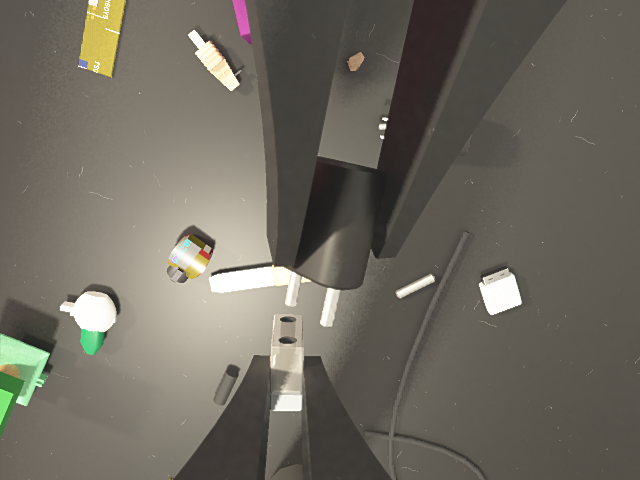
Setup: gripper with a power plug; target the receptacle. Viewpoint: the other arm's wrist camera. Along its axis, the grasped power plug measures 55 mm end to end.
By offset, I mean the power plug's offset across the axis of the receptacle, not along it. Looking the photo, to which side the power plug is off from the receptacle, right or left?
Right
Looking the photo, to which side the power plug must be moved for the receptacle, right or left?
Left
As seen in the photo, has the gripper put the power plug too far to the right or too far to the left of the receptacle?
It has put it too far to the right.
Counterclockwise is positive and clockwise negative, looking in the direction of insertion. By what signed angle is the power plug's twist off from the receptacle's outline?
+41°
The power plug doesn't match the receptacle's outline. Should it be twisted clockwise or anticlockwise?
clockwise
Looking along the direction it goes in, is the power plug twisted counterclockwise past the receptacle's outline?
Yes.
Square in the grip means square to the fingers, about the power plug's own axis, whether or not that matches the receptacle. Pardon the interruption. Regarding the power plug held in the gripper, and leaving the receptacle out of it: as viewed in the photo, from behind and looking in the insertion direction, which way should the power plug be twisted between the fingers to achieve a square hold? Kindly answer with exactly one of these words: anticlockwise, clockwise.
clockwise
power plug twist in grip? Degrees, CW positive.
-28°
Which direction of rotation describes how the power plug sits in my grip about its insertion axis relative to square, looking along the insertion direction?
Counterclockwise
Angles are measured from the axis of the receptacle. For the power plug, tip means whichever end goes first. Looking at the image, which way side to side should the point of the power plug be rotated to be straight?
Right
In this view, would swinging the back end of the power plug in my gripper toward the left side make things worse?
No
